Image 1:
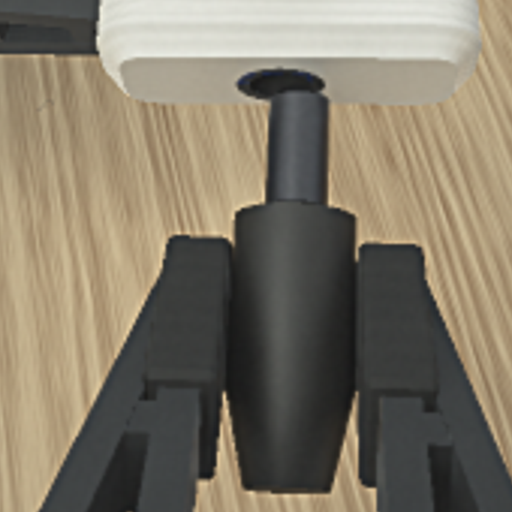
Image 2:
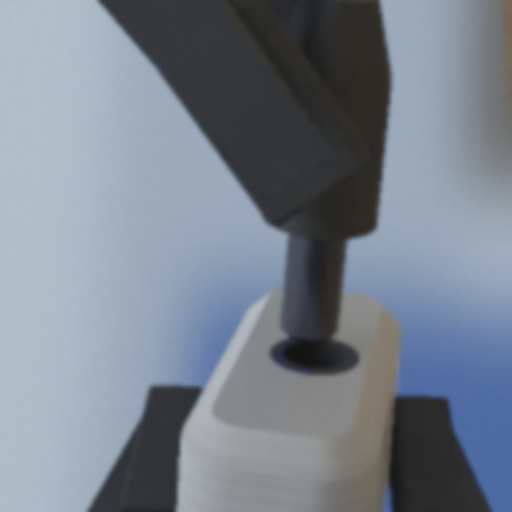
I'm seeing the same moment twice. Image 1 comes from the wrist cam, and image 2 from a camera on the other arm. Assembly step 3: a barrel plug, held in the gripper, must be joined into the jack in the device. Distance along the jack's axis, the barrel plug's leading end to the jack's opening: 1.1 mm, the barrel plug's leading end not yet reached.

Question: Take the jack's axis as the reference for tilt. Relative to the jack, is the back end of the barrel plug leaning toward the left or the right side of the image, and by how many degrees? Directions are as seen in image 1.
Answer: Toward the left side, 2 degrees

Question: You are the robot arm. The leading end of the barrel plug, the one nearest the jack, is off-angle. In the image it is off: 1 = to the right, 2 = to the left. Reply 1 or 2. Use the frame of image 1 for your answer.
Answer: 1

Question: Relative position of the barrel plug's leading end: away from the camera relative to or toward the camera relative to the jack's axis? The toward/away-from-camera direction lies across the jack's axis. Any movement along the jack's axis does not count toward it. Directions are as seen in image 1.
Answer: toward

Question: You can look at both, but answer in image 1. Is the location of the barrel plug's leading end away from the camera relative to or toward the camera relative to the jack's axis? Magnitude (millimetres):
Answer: toward, 1.0 mm

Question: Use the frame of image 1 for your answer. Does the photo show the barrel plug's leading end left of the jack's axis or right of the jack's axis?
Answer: right

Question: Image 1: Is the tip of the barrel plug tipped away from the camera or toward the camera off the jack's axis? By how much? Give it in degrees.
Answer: toward, 2°

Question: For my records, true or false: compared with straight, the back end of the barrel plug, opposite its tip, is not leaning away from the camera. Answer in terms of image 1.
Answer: False
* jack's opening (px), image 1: [280, 85]
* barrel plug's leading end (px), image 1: [300, 92]
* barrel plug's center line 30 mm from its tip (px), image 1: [287, 471]
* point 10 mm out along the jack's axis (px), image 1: [279, 195]
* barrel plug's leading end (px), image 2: [308, 334]
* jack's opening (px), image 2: [314, 355]
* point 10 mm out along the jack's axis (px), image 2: [322, 247]
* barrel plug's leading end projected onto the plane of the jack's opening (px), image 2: [307, 345]
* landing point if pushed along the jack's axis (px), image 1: [300, 81]

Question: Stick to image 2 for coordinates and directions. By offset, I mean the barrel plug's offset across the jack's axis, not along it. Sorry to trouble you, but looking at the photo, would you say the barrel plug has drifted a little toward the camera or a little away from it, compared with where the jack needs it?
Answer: away

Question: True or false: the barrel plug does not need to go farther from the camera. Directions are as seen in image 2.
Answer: True

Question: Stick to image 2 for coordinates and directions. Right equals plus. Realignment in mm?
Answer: 0.7 mm
